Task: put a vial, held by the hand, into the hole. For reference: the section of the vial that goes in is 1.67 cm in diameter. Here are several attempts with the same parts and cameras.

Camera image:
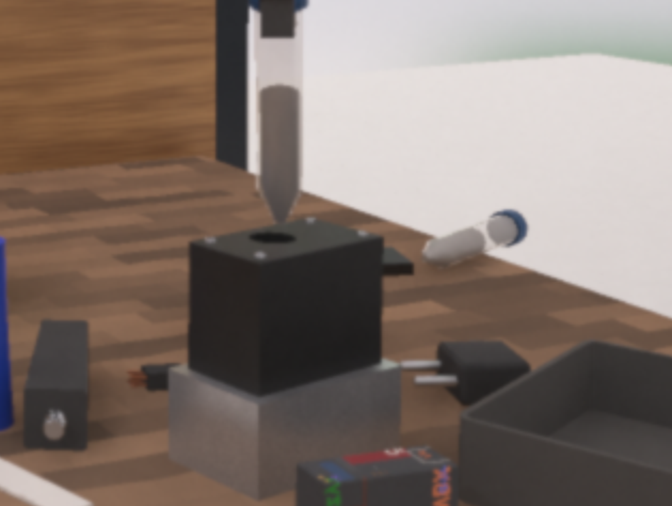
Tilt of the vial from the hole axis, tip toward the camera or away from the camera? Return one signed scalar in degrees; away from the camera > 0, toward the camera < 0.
+15
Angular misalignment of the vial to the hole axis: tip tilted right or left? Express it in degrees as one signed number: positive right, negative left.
+1
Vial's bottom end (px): (280, 222)
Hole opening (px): (272, 237)
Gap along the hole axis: 6 mm

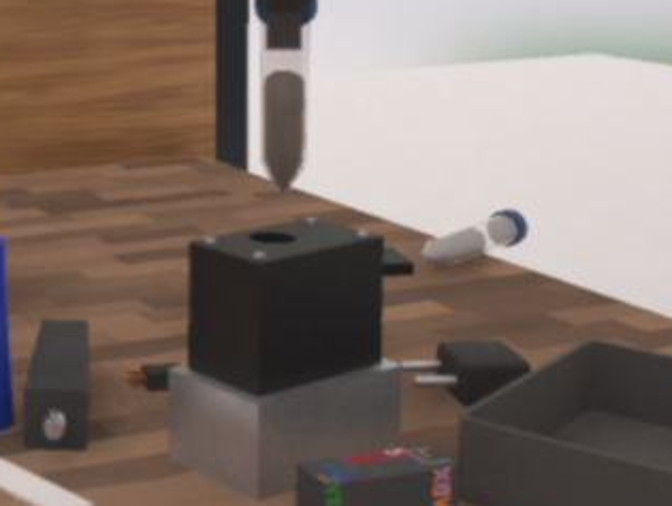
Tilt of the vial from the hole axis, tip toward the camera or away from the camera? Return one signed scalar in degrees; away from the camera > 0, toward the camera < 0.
+35
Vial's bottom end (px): (282, 188)
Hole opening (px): (272, 237)
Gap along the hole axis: 19 mm

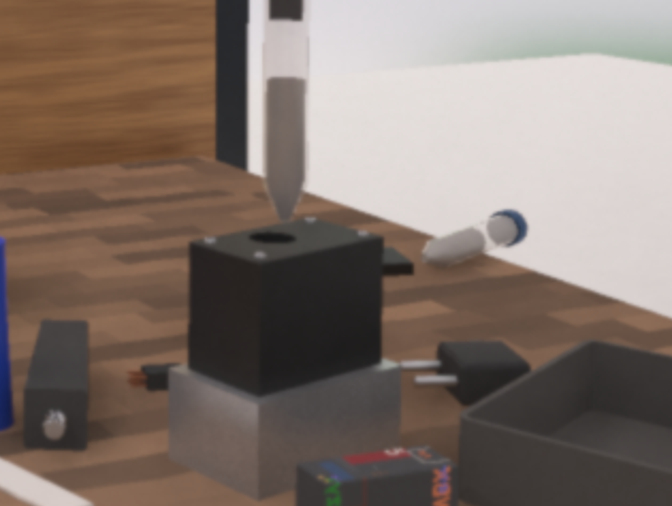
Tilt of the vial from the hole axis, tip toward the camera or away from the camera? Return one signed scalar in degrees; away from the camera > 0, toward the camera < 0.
+2
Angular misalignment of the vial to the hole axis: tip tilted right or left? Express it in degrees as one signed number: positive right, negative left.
0
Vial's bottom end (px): (284, 221)
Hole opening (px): (272, 237)
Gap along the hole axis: 7 mm

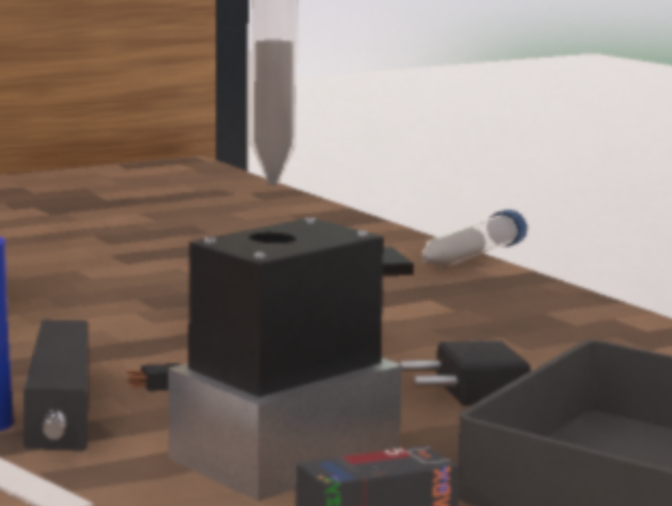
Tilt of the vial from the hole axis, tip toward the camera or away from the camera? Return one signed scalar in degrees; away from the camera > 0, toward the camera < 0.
0
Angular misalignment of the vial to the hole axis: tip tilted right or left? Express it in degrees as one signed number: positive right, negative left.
0
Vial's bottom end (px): (272, 184)
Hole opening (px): (272, 237)
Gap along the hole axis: 21 mm

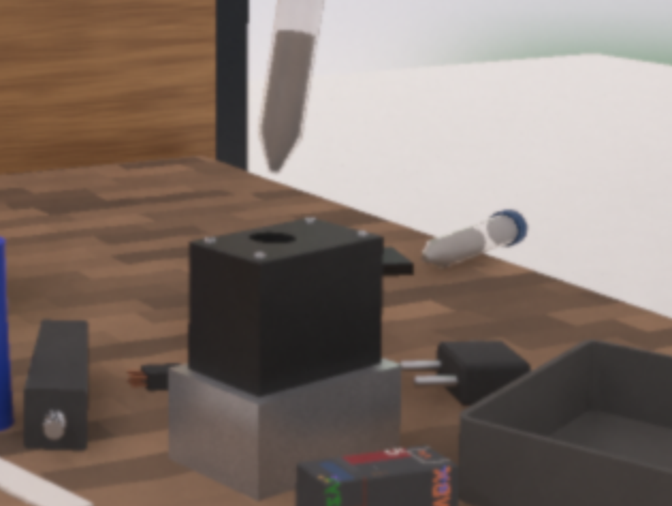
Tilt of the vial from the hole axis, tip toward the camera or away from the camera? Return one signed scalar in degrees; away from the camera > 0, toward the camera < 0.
+4
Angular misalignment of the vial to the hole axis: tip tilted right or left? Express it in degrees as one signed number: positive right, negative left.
-8
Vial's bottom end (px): (273, 172)
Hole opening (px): (272, 237)
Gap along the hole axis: 25 mm

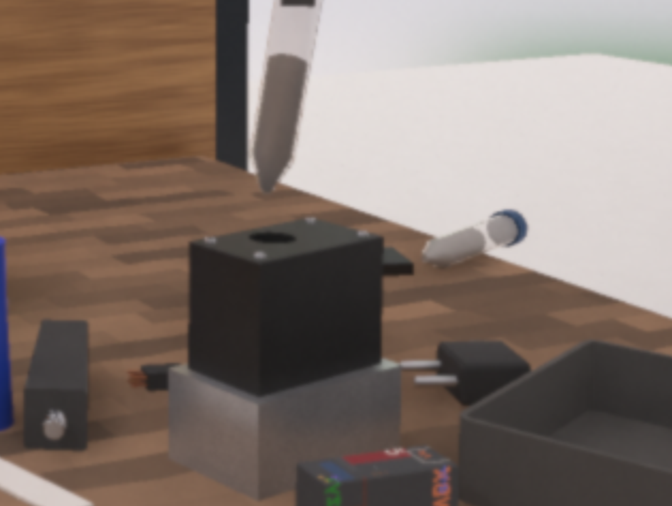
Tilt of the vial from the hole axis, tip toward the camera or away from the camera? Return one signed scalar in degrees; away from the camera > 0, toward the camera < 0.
+16
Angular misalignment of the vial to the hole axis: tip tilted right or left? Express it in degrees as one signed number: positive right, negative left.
-8
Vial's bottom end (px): (265, 191)
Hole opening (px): (272, 237)
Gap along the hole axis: 18 mm
